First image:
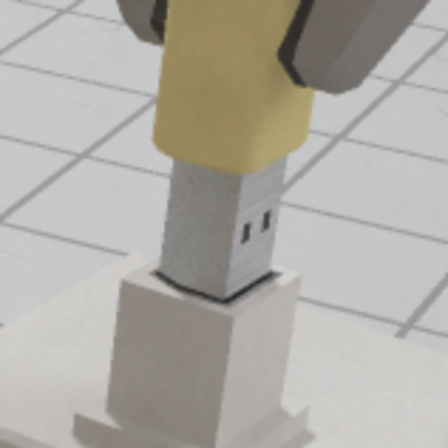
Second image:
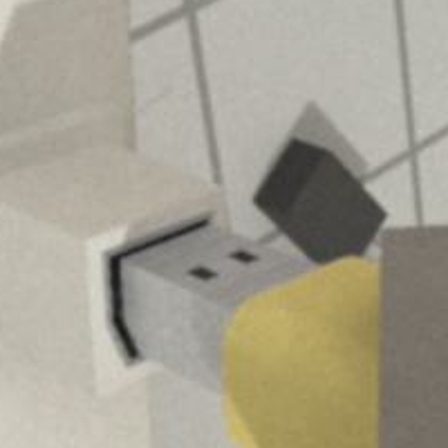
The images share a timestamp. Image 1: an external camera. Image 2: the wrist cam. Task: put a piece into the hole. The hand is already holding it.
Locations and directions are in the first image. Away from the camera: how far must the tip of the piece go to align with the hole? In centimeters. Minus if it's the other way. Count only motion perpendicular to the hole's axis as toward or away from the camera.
0.03
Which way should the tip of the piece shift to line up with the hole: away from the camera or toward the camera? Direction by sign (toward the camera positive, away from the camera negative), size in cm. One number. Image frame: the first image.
-0.03
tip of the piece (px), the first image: (210, 275)
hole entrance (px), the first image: (211, 276)
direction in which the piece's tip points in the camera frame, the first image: [-0.05, 0.83, 0.55]
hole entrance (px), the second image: (161, 291)
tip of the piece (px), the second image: (167, 290)
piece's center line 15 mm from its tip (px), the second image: (329, 364)
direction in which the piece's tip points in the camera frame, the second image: [-0.63, -0.28, 0.72]
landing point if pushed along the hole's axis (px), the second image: (165, 289)
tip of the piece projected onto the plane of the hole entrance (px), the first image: (210, 277)
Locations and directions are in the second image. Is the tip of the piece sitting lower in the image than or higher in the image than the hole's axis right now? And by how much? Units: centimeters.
higher, 0.02 cm
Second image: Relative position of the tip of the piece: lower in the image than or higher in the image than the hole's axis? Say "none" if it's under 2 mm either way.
none
